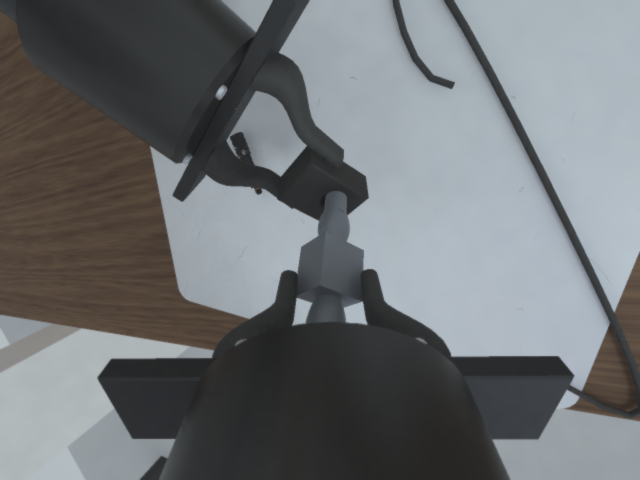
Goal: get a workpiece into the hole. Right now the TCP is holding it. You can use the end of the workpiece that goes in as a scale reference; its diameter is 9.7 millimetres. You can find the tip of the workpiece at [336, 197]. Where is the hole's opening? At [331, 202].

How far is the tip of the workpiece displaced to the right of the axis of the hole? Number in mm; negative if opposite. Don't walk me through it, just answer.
2.2
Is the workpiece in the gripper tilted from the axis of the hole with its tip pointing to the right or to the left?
Right
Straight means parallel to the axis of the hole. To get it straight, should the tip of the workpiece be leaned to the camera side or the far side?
Lean it 7° to the far side.
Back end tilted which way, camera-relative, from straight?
Away from the camera.
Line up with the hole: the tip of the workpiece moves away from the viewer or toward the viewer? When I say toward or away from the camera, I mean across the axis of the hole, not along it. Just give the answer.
Away
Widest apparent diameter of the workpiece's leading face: 21 px
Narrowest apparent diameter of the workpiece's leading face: 13 px
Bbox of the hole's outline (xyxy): [320, 193, 342, 209]
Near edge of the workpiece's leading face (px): [336, 190]
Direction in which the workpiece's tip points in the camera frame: [0.09, -0.85, 0.52]
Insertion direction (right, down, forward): [0.00, -0.78, 0.62]
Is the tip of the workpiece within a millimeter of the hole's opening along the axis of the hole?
Yes
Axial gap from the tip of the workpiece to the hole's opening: 0.8 mm
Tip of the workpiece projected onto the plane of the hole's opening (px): [336, 196]
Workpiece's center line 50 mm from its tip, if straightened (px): [340, 299]
